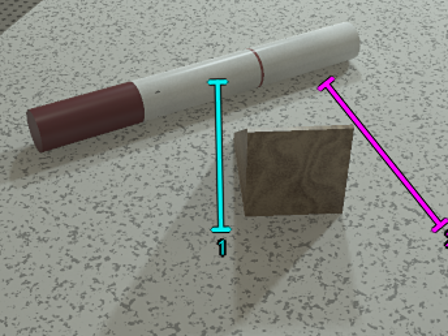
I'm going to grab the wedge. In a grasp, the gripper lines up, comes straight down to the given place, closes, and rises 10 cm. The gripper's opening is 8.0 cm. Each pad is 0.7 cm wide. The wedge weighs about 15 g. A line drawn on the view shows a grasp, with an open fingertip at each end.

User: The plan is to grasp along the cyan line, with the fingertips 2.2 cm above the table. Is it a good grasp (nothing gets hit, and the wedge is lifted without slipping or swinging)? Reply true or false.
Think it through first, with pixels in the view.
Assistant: Open fingertips: [221, 229] and [217, 82]
Way in: clear.
Between the pads: nothing. They close 0.4 cm to the side of it.
Answer: false
